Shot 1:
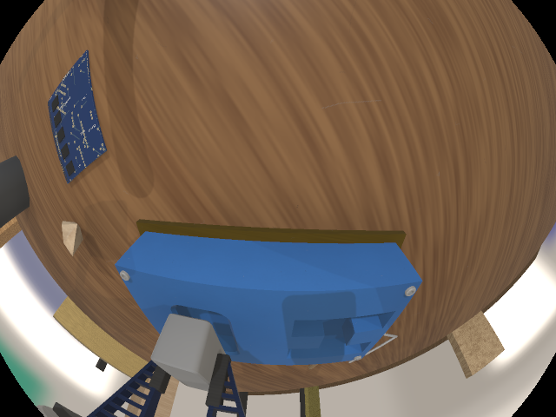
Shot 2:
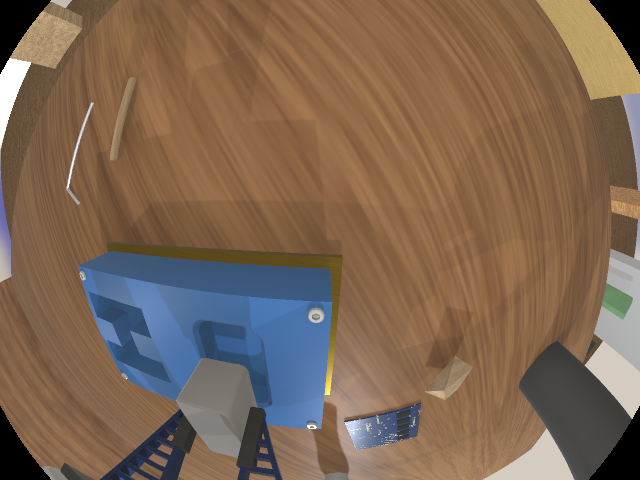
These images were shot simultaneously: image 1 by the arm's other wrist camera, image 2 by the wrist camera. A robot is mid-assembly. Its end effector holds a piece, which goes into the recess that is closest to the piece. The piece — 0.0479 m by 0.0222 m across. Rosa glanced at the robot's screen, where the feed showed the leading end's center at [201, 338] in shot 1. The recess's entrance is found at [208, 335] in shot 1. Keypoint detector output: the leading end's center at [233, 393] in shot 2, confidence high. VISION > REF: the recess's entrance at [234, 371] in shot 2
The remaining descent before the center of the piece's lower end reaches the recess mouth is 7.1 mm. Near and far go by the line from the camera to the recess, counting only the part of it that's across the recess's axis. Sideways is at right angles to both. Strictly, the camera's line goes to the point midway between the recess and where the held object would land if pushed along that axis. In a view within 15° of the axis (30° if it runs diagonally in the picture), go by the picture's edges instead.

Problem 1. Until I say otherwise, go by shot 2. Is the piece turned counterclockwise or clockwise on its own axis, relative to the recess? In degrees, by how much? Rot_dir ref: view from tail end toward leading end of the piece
Counterclockwise, 1°

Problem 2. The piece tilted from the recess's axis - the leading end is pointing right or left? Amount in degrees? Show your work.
Leading end at [233, 393]
20 mm back along its center line: [220, 426]
If it were straight, that would be at [220, 426]
The difference has a component of 0.0 px right
At about 2.4 px/mm, that's 0.0 / 2.4 = 0.0 mm
Its tail end leans asin(0.0 / 20) = 0° that way
Answer: 0°

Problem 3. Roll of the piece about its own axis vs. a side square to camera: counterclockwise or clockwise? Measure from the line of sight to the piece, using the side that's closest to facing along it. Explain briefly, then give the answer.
Across its leading end, its midline runs from [214, 389] to [254, 397]
Square to the camera, that would run from [213, 384] to [253, 401]
So it's rolled about 23° counterclockwise
Answer: Counterclockwise

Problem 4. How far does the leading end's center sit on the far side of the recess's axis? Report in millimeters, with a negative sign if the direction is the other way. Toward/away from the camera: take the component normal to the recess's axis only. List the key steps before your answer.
Shot 2: leading end at [233, 393], recess at [234, 371]
Shot 1: leading end at [201, 338], recess at [208, 335]
Let g be the gap along the axis, d the offset away from shot 2's camera, and s the offset to the right in shot 2
s ≈ 3.7 mm
In shot 2 it looks 10.7 mm out along the axis: 0.8 g + 0.6 d - 0.01 s = 10.7
In shot 1 it looks 3.1 mm out along the axis: 0.92 g - 0.39 d - 0.03 s = 3.1
Solving: g = 7.1 mm, d = 8.5 mm
Answer: 8.5

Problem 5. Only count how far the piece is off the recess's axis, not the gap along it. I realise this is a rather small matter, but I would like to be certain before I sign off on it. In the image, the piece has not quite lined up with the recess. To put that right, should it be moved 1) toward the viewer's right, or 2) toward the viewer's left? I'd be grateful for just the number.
2

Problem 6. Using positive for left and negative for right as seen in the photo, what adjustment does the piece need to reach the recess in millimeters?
+3.7 mm
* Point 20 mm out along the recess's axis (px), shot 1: [200, 364]
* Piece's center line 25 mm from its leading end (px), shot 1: [190, 379]
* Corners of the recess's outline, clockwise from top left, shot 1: [170, 305], [224, 315], [238, 355], [197, 348]
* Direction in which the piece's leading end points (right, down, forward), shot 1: [0.02, -0.44, 0.90]
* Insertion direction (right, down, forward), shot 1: [0.02, -0.44, 0.90]
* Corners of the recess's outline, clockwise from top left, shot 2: [193, 320], [257, 331], [270, 407], [219, 397]
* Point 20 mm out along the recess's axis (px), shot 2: [220, 403]
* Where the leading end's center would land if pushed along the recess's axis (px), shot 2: [237, 383]
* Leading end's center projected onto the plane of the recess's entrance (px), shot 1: [204, 328]

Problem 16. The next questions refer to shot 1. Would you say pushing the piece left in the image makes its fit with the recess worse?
Yes

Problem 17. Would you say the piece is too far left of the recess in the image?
Yes
